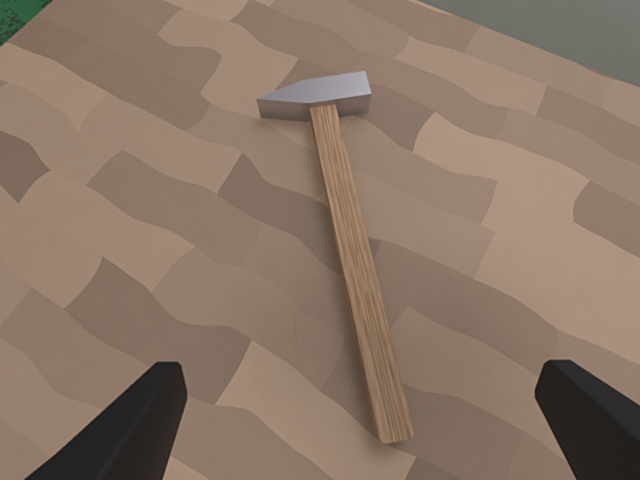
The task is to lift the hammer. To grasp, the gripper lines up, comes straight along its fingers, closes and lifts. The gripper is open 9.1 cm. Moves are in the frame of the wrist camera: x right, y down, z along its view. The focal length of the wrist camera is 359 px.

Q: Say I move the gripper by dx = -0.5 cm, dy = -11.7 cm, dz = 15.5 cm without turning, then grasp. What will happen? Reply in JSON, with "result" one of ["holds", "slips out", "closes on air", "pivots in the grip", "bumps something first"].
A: {"result": "closes on air"}

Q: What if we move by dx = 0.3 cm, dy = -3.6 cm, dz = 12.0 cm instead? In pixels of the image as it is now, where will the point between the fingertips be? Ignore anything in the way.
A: (342, 239)

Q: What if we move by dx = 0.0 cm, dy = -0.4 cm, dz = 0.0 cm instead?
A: (361, 363)

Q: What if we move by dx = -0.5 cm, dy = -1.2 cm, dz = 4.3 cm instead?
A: (335, 303)

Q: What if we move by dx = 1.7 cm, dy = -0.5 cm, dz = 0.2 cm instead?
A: (424, 354)

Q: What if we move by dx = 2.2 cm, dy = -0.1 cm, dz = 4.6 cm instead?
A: (404, 328)

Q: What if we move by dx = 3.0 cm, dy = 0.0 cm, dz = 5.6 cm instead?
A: (418, 325)

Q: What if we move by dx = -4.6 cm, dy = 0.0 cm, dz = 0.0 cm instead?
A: (182, 378)
